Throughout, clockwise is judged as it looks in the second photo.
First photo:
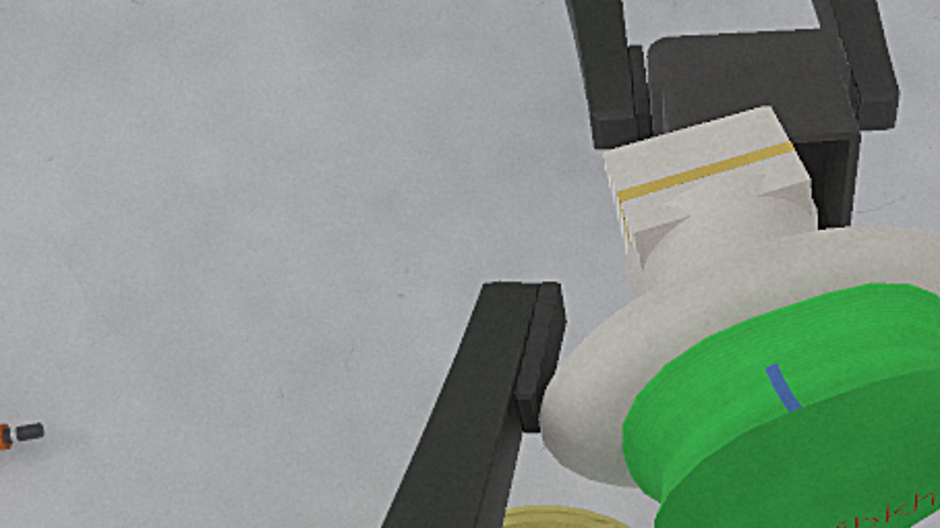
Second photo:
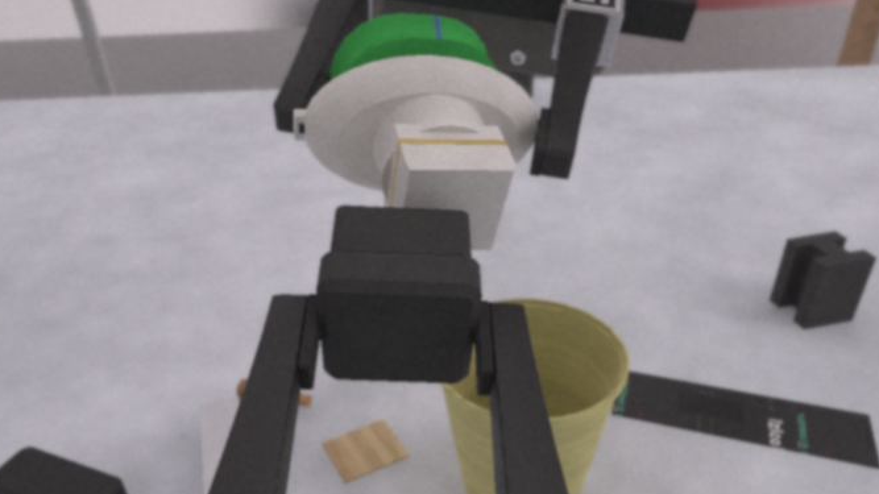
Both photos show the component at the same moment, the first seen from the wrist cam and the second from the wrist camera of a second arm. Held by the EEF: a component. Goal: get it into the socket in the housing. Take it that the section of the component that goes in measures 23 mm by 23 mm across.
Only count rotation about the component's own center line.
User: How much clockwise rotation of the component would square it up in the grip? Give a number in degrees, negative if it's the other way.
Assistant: -5
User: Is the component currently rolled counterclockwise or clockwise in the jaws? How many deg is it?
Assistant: clockwise, 5 deg
